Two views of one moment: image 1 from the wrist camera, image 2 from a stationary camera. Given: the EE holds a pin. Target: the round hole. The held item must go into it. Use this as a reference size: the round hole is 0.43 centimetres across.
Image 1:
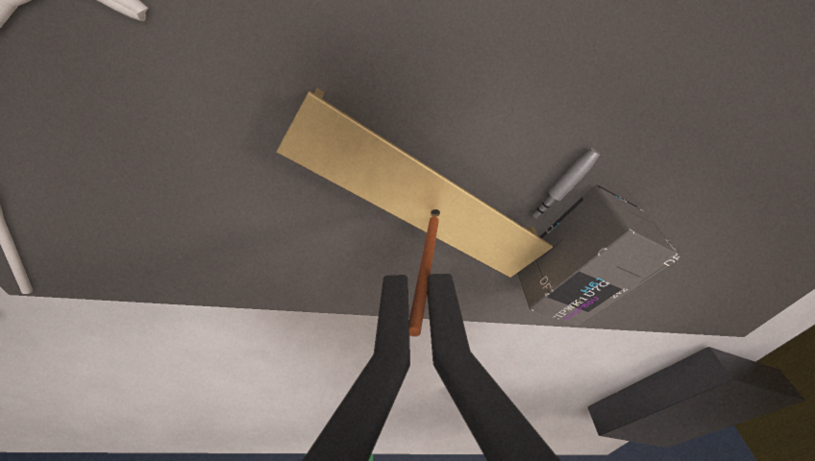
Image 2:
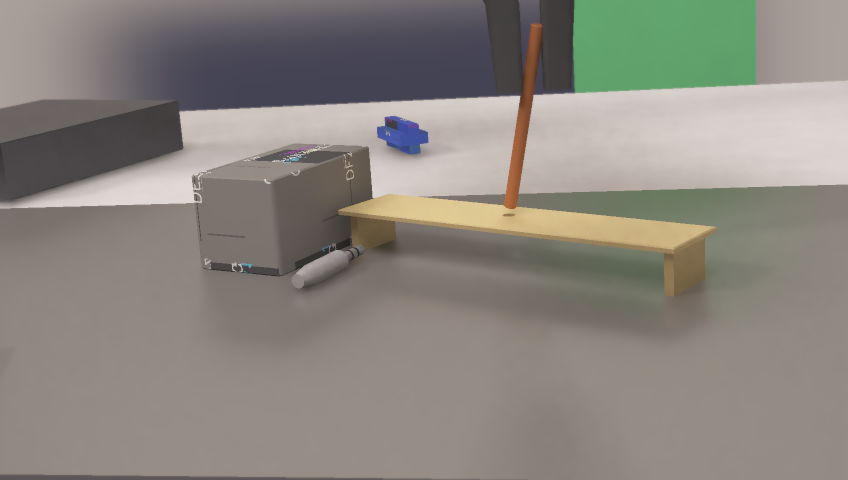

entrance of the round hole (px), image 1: [435, 213]
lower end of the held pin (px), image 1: [434, 220]
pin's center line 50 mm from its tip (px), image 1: [417, 310]
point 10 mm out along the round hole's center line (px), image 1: [437, 229]
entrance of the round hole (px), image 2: [509, 215]
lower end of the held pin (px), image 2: [510, 207]
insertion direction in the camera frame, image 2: [0.06, 0.97, 0.24]
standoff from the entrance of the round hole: 2.1 mm
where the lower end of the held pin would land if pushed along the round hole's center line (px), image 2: [510, 213]
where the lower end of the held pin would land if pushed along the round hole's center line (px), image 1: [433, 216]
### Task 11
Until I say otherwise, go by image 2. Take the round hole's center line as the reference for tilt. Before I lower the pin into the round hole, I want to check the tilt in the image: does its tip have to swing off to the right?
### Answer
Yes
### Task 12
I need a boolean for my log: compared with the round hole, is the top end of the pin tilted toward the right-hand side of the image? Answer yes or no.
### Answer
yes
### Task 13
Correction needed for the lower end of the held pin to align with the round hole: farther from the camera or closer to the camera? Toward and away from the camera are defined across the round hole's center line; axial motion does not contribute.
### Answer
closer
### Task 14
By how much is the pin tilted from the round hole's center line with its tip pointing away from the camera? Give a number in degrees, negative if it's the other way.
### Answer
6
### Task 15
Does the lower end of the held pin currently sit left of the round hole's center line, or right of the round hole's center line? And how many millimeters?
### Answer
right, 0.5 mm
